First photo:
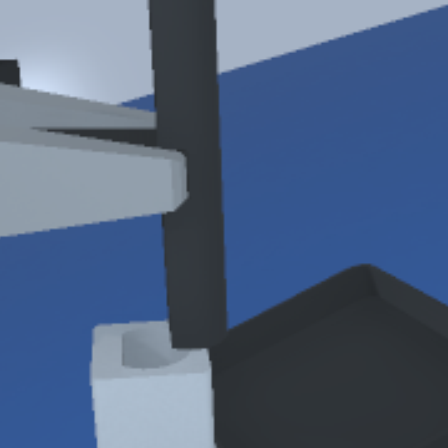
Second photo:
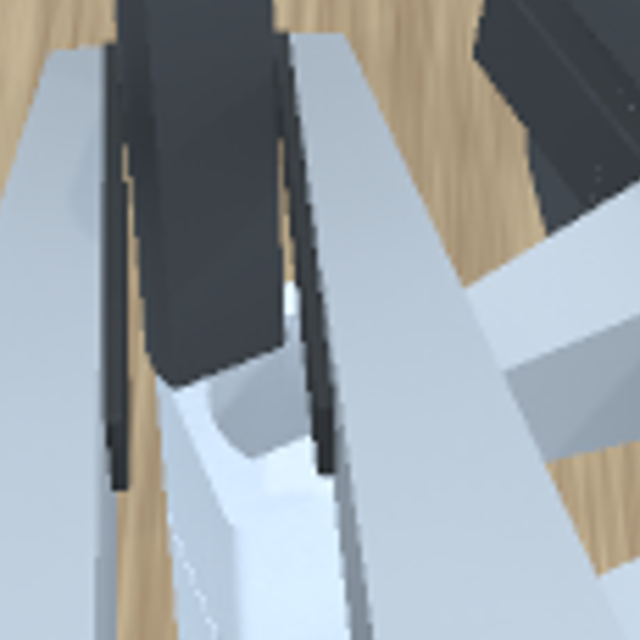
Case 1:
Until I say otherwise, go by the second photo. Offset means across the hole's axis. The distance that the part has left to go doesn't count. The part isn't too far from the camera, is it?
Yes, it is.
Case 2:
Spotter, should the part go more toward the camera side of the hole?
Yes
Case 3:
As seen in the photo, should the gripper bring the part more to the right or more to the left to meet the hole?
It should bring it more to the right.
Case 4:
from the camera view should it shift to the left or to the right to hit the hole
to the right
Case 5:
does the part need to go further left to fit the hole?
no
